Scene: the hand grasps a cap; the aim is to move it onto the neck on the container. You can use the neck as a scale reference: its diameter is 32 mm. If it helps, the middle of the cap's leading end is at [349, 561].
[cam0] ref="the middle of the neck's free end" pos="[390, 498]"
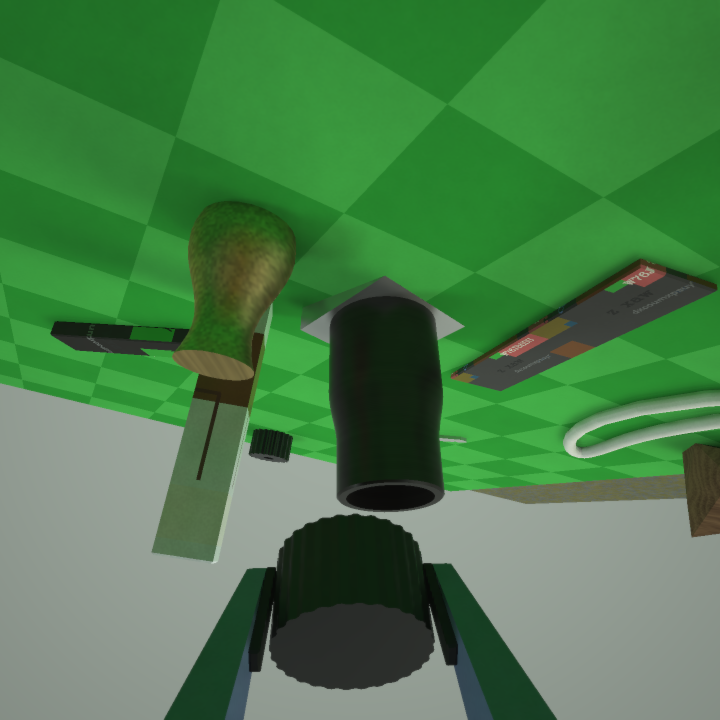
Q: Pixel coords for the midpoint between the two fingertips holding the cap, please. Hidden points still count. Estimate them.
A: [349, 572]
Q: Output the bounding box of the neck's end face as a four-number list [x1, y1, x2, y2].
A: [338, 482, 442, 512]
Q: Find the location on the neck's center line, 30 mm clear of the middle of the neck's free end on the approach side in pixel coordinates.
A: [395, 610]
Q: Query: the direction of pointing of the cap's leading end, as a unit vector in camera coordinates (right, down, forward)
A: [-0.04, -0.56, 0.83]
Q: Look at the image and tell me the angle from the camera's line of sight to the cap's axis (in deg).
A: 55
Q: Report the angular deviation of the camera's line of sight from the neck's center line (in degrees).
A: 74
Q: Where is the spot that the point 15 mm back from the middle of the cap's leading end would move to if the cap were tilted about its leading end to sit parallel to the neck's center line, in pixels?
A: [350, 625]
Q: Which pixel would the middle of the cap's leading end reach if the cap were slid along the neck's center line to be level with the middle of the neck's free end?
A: [349, 487]
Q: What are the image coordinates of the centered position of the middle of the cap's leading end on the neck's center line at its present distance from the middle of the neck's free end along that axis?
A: [393, 568]
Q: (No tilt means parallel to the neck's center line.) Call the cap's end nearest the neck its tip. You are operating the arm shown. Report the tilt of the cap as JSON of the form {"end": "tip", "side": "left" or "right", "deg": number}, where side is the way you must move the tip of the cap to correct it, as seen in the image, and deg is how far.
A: {"end": "tip", "side": "right", "deg": 2}
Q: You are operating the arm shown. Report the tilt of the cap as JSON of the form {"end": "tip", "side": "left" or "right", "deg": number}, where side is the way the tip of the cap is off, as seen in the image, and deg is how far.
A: {"end": "tip", "side": "left", "deg": 2}
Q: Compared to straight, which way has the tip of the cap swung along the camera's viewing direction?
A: Away from the camera
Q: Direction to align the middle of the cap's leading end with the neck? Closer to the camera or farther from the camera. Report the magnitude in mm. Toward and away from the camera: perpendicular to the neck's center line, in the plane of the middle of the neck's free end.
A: 12.0 mm farther
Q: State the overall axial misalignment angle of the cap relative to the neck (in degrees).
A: 25
